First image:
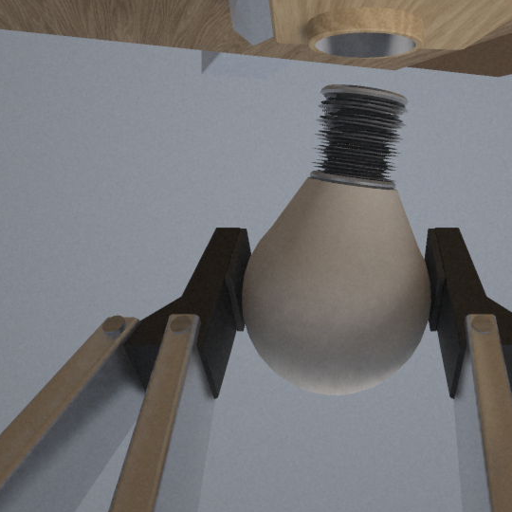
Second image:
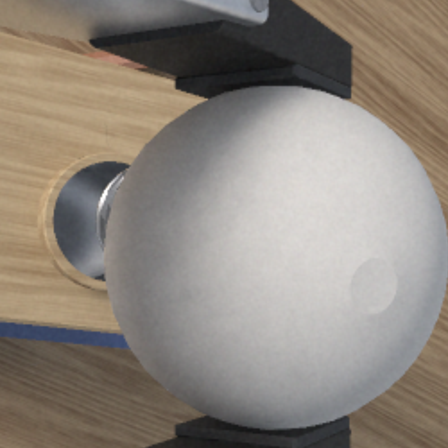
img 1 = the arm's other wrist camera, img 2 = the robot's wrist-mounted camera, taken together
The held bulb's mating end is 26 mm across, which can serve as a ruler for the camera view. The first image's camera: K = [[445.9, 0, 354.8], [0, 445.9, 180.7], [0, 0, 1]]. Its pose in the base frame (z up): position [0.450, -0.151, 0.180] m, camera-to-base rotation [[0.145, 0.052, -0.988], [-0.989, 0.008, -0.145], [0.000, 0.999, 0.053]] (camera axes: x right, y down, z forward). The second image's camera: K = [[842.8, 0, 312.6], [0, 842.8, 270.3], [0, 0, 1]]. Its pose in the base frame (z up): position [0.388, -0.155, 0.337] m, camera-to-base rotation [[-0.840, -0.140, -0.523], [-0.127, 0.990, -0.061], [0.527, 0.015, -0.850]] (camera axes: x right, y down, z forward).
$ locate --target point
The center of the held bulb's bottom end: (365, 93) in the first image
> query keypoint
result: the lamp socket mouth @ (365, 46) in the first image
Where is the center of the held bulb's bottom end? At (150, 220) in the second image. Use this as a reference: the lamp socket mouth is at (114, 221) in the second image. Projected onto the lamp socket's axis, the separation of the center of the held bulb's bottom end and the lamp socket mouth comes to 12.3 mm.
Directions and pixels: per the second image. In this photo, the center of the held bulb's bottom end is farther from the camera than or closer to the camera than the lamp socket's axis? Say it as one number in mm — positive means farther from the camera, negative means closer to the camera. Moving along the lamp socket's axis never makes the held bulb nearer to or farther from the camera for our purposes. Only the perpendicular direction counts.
4.1

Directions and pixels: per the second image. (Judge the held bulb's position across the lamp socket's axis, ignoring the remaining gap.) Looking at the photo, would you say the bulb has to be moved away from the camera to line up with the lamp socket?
No

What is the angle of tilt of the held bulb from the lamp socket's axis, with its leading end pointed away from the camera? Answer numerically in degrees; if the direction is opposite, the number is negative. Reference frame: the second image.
2

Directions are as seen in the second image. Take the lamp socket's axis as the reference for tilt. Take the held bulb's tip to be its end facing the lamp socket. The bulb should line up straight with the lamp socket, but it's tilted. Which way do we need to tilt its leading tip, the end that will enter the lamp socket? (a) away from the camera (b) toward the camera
b

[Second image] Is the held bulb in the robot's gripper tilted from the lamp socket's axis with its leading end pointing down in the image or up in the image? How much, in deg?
Up, 8°

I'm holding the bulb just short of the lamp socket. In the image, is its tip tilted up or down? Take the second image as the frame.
Up
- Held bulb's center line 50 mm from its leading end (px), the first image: (341, 264)
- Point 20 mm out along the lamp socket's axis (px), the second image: (145, 218)
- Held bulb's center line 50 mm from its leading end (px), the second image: (254, 251)
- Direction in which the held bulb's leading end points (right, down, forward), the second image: [-0.51, -0.15, 0.84]
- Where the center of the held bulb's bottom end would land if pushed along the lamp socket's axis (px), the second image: (131, 222)
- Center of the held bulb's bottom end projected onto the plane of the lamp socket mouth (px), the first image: (365, 50)
